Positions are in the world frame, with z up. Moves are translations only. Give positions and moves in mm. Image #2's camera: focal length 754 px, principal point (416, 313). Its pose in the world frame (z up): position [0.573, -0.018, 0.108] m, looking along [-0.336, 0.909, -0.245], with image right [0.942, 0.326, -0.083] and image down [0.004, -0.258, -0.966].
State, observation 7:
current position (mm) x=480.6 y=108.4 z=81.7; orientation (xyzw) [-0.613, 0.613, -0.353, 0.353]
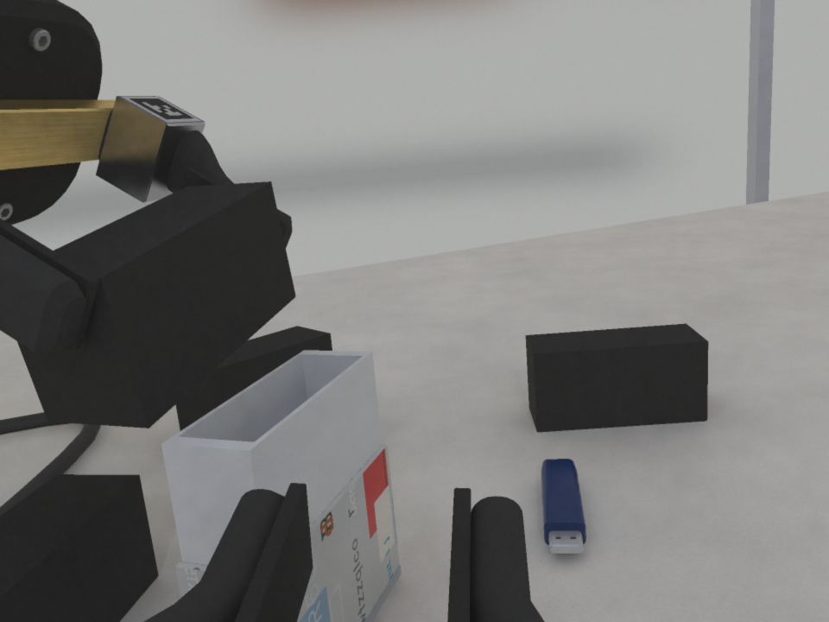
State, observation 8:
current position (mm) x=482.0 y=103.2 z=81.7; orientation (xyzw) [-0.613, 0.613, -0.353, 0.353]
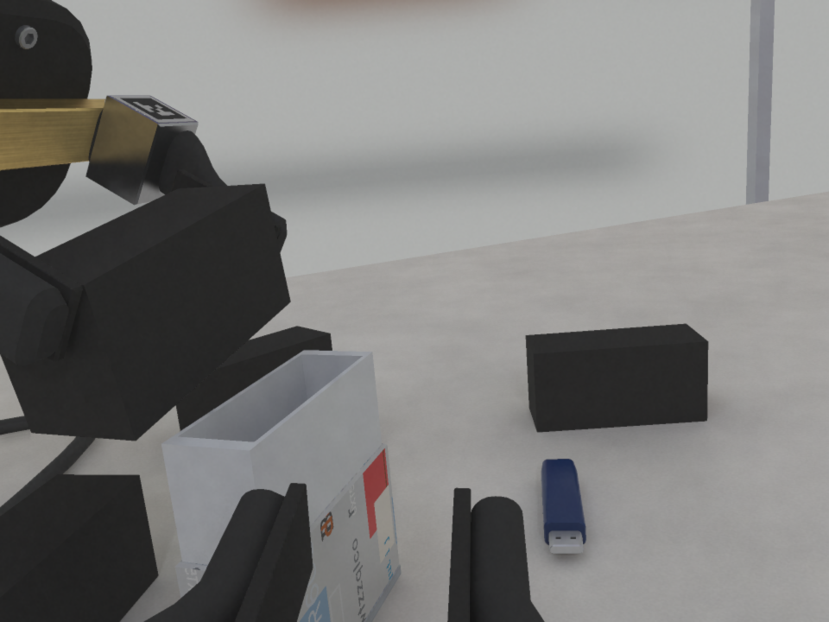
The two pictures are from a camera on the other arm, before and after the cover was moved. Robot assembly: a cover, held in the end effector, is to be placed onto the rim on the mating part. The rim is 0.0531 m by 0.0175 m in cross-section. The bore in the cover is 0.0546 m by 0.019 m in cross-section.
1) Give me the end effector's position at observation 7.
x=480.6 y=108.4 z=81.7
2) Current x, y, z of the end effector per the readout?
x=482.0 y=103.2 z=81.7
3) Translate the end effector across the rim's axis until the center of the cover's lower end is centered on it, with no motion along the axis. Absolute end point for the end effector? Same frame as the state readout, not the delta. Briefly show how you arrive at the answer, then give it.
Now at x=482.0 y=103.2 z=81.7
Move by x=23.5 y=-0.2 z=0.0
x: 482.0 + 23.5 = 505.5
y: 103.2 - 0.2 = 103.0
z: 81.7 + 0.0 = 81.7
Answer: x=505.5 y=103.0 z=81.7
